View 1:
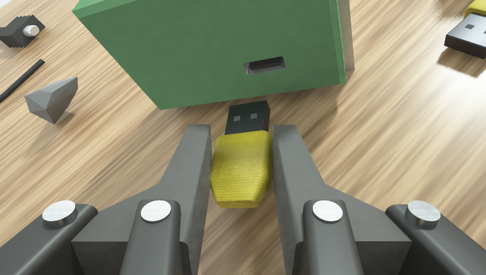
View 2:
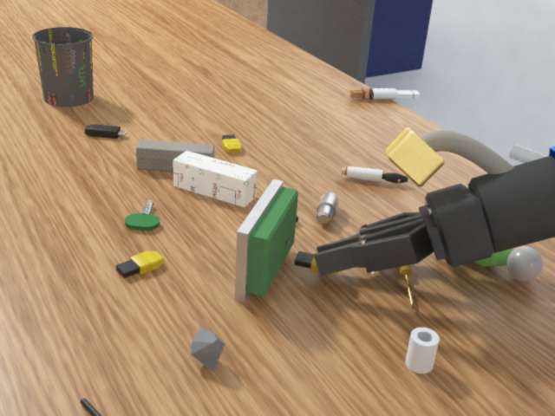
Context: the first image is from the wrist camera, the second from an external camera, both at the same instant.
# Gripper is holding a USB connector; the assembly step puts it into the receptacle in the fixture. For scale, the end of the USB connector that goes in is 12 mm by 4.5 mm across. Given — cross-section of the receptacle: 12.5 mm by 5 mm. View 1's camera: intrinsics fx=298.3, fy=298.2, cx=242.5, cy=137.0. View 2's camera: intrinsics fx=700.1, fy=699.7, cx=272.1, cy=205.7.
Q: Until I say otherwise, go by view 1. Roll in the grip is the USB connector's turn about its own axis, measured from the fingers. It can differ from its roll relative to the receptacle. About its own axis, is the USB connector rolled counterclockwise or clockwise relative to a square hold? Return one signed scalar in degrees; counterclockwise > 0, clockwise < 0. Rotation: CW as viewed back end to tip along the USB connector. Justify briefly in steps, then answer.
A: Across its tip, its midline runs from (232, 110) to (268, 104)
Square in the fingers, that would run from (230, 105) to (269, 109)
So it's rolled about 21° counterclockwise
Final answer: 21
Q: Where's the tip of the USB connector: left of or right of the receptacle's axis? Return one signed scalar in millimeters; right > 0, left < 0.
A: -2.5
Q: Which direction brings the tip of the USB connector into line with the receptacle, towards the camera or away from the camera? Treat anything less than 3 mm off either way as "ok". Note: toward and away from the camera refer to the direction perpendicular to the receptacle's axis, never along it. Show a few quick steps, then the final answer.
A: View 1: tip at (250, 107), receptacle at (264, 66)
View 2: tip at (296, 257), receptacle at (287, 242)
Let g be the gap along the axis, d the offset away from view 1's camera, and s the offset to the right in view 1
s ≈ -2.5 mm
In view 1 it looks 12.7 mm out along the axis: 0.69 g + 0.72 d + 0.01 s = 12.7
In view 2 it looks 8.6 mm out along the axis: 0.98 g + 0.04 d + 0.2 s = 8.6
Solving: g = 8.9 mm, d = 9.1 mm
Final answer: towards
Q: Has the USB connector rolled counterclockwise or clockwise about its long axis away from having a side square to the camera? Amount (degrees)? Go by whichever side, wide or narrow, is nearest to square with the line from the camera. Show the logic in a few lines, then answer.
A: Across its tip, its midline runs from (232, 110) to (268, 104)
Square to the camera, that would run from (230, 104) to (269, 109)
So it's rolled about 25° counterclockwise
Final answer: counterclockwise, 25°
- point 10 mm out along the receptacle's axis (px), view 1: (260, 91)
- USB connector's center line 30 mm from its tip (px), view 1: (237, 198)
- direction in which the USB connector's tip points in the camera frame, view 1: [0.12, -0.83, 0.55]
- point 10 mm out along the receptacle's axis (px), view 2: (301, 245)
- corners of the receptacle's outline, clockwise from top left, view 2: (290, 234), (289, 240), (284, 249), (285, 243)
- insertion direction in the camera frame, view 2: [-0.95, -0.20, 0.24]
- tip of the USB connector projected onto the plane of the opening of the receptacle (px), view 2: (284, 255)
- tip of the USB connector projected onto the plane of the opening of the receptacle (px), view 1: (253, 85)
